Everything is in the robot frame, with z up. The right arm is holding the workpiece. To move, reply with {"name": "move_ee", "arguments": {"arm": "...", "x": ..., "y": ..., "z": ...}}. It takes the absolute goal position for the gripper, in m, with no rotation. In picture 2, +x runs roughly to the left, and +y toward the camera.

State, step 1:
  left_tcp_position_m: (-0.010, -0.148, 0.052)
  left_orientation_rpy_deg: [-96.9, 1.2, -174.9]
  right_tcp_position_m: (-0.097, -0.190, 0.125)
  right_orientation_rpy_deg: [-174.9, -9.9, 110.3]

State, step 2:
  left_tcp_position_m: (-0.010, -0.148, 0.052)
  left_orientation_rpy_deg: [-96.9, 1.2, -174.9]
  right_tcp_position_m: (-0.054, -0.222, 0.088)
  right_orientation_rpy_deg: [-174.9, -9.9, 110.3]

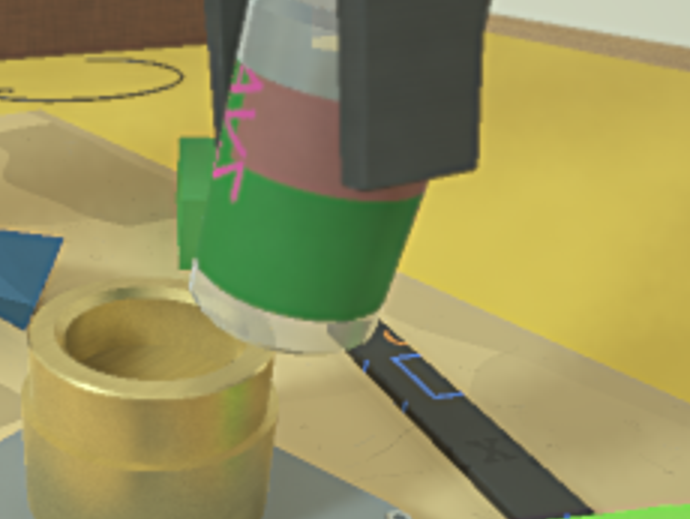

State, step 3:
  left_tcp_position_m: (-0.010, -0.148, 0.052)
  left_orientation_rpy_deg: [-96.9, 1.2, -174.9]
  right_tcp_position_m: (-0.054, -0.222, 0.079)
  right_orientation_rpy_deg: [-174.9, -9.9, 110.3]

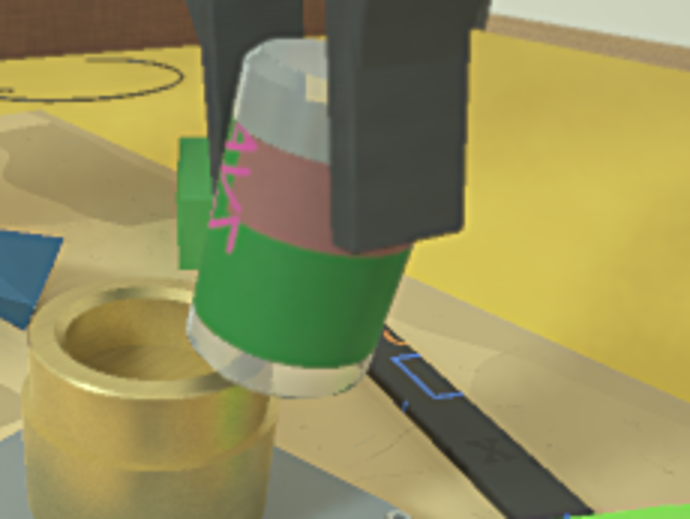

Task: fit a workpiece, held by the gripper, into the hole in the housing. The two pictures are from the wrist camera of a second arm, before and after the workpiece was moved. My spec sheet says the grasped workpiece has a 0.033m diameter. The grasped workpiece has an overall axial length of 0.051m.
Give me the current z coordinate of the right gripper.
0.079 m

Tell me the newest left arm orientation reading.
[-96.9, 1.2, -174.9]

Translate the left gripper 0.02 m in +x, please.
{"name": "move_ee", "arguments": {"arm": "left", "x": 0.010, "y": -0.148, "z": 0.052}}

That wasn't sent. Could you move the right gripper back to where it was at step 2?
{"name": "move_ee", "arguments": {"arm": "right", "x": -0.054, "y": -0.222, "z": 0.088}}
